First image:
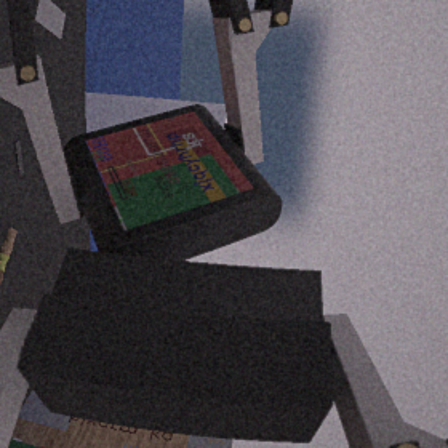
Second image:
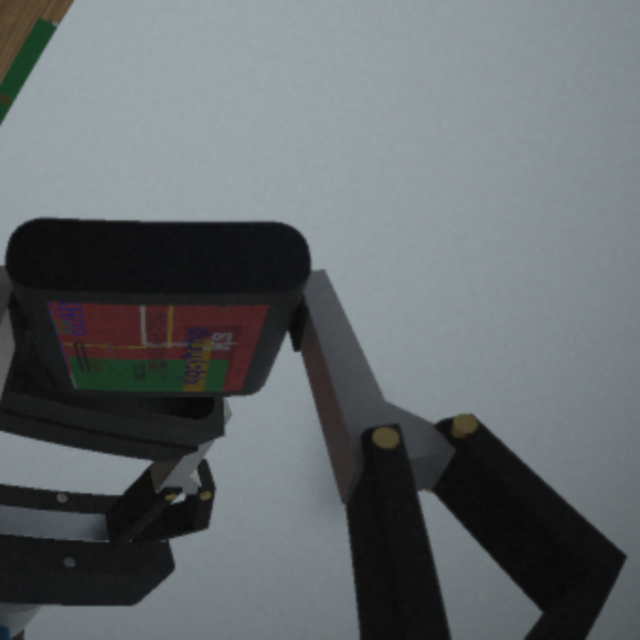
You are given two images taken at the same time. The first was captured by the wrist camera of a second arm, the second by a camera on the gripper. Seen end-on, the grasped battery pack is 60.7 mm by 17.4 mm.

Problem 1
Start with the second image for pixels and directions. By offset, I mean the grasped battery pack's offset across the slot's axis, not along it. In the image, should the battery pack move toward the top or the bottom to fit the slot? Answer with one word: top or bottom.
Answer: top

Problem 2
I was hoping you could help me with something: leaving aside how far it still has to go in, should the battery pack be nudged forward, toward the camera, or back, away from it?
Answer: back

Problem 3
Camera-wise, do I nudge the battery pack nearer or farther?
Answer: farther

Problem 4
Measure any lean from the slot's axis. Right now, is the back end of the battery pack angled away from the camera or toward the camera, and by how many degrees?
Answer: Toward the camera, 25 degrees

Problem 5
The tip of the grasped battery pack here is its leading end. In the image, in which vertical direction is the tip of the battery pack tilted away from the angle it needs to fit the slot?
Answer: Down

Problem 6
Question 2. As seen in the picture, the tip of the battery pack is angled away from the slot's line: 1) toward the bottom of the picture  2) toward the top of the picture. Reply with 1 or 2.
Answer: 1

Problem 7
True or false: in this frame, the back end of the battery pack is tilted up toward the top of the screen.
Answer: True
